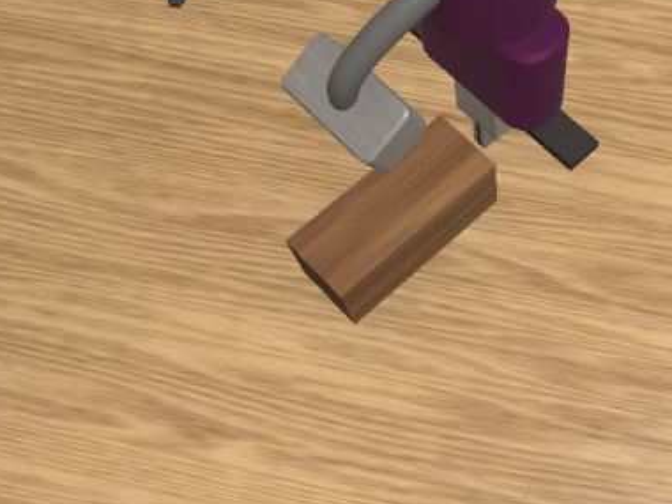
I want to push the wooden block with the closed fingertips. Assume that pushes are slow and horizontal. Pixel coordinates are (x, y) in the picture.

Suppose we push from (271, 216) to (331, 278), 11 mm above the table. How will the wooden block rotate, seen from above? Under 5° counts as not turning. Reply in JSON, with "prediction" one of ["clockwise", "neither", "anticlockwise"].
{"prediction": "anticlockwise"}
